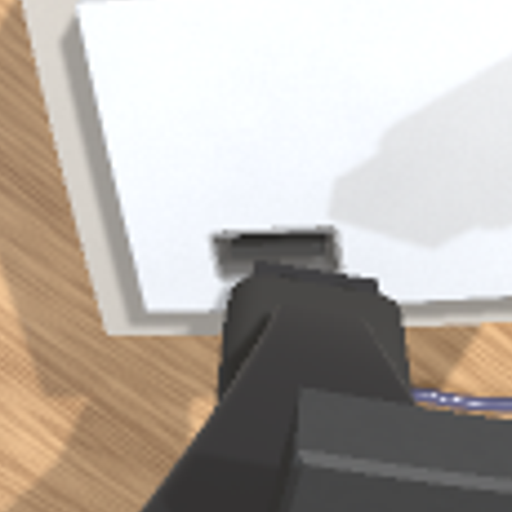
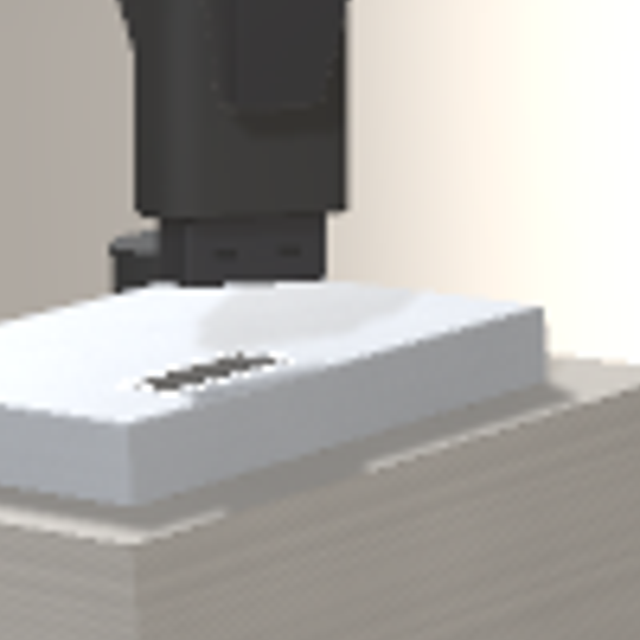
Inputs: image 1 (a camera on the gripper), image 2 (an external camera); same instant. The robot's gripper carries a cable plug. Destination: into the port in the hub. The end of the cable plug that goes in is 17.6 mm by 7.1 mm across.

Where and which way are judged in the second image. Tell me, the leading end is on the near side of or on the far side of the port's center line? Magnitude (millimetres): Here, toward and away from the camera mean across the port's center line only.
4.3 mm to the far side
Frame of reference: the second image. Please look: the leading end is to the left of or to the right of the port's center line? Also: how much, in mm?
4.6 mm right
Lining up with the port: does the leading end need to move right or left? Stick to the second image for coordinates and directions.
left
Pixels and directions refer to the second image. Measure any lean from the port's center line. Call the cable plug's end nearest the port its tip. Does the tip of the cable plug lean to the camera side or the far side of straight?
It leans to the camera side, by 5°.
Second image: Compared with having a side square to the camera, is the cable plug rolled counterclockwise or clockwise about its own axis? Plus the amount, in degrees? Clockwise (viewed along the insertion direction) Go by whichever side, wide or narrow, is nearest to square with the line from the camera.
28° counterclockwise
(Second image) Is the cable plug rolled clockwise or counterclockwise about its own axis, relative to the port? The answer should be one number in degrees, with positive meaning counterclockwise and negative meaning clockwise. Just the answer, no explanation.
-18
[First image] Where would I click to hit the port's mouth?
[276, 254]
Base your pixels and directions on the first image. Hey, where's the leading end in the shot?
[312, 289]
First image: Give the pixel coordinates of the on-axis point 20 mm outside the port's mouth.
[258, 336]
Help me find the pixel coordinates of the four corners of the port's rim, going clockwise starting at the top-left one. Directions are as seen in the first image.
[213, 235], [333, 230], [339, 272], [221, 277]
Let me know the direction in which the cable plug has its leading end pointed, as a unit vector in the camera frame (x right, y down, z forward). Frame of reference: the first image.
[-0.03, -0.41, 0.91]
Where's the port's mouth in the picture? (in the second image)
[206, 372]
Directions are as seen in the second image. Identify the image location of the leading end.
[242, 281]
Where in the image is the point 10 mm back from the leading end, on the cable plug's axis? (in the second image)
[242, 191]
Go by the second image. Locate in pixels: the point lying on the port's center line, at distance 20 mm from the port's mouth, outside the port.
[195, 194]
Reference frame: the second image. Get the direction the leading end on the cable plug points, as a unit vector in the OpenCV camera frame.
[0.00, 1.00, 0.07]
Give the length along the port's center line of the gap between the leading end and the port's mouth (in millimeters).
9.1
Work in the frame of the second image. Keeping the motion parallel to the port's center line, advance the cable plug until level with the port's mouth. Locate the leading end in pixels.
[247, 361]
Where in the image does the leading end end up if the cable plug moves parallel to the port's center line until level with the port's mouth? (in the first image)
[318, 253]
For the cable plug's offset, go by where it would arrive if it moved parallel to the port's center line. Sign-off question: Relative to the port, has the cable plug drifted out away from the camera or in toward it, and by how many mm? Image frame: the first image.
In toward the camera, 1.5 mm
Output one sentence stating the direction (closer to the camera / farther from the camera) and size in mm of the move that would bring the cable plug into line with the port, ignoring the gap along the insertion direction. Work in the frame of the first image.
Move it 1.5 mm farther from the camera.
